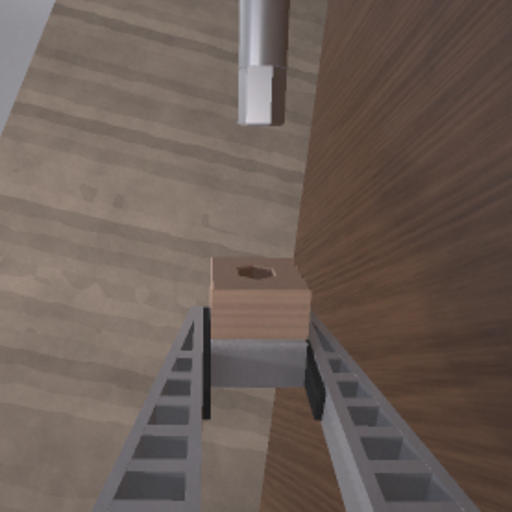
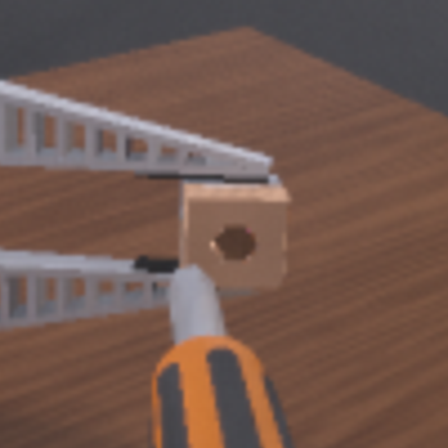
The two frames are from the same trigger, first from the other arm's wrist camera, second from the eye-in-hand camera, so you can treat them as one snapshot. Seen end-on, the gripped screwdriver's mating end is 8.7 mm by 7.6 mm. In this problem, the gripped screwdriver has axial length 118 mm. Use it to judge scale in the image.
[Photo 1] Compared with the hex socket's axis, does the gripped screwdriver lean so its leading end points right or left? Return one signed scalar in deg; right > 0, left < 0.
1
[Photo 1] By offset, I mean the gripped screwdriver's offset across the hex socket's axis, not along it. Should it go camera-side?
No.
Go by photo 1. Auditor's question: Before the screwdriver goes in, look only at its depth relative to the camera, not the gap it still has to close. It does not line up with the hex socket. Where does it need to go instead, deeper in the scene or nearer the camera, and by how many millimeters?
Deeper in the scene, 11.9 mm
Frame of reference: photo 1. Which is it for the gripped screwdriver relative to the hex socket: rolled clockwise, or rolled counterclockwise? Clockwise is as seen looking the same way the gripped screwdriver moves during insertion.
counterclockwise
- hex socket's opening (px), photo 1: (255, 271)
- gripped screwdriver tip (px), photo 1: (260, 125)
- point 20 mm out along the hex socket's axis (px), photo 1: (259, 186)
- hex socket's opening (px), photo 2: (235, 244)
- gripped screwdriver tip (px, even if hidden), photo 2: (190, 285)
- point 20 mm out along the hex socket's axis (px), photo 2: (244, 273)
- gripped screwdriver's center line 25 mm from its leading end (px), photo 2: (198, 331)
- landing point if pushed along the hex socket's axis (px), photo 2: (182, 236)
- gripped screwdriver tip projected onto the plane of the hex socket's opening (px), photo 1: (254, 291)
